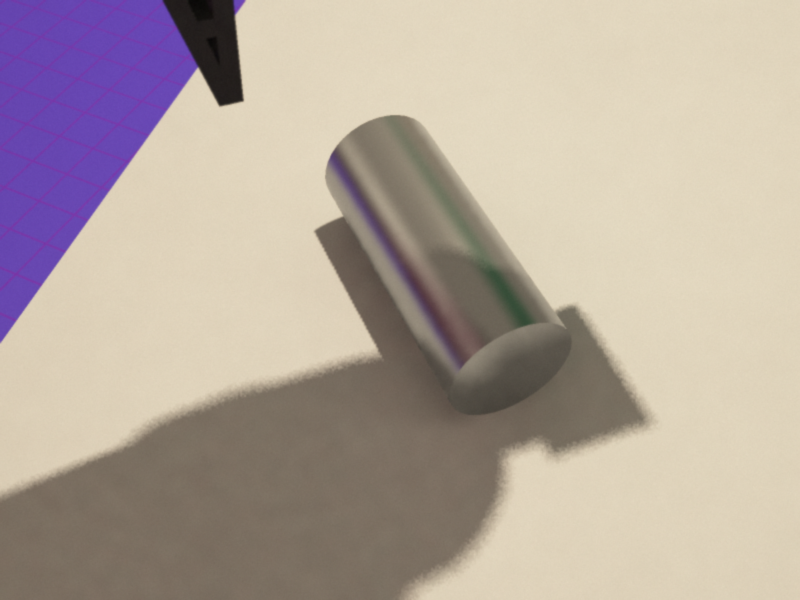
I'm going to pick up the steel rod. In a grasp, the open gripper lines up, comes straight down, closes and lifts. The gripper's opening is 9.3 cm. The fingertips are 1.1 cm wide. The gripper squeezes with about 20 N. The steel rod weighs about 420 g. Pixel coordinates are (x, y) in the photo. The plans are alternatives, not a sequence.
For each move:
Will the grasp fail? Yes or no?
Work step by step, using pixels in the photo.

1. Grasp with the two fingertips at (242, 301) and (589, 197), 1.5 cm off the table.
Way in: clear.
The fingers overlap it by 1.5 cm from their tips.
Width at the pads: 3.0 cm
Once gripped, the pads press on it head-on.
Weight: about 420 g
Center of mass: (439, 257), 0.5 cm horizontally from the middle of where it's gripped
The pads can hold that.
Answer: No

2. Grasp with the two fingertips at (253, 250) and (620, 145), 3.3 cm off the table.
Way in: clear.
Between the pads: nothing. They close 0.3 cm short of it.
Answer: Yes

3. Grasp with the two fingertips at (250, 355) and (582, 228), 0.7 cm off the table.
Way in: clear.
The fingers overlap it by 2.3 cm from their tips.
Width at the pads: 3.0 cm
Once gripped, the pads press on it head-on.
Weight: about 420 g
Center of mass: (439, 257), 0.1 cm horizontally from the middle of where it's gripped
The pads can hold that.
Answer: No

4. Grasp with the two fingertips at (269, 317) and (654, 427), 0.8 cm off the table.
Way in: clear.
The fingers overlap it by 2.3 cm from their tips.
They meet a corner or a slope.
That's too steep for friction to hold.
Answer: Yes

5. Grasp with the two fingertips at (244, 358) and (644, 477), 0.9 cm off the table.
Way in: clear.
The fingers overlap it by 1.6 cm from their tips.
They meet a corner or a slope.
That's too steep for friction to hold.
Answer: Yes

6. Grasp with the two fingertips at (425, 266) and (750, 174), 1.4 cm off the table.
Way in: a finger hits the steel rod at (418, 207).
Answer: Yes

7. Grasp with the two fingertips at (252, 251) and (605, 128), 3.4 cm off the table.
Way in: clear.
Between the pads: nothing. They close 0.4 cm short of it.
Answer: Yes

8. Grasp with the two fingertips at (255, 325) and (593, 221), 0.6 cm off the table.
Way in: clear.
The fingers overlap it by 2.4 cm from their tips.
Width at the pads: 3.0 cm
Once gripped, the pads press on it head-on.
Weight: about 420 g
Center of mass: (439, 257), 0.4 cm horizontally from the middle of where it's gripped
The pads can hold that.
Answer: No
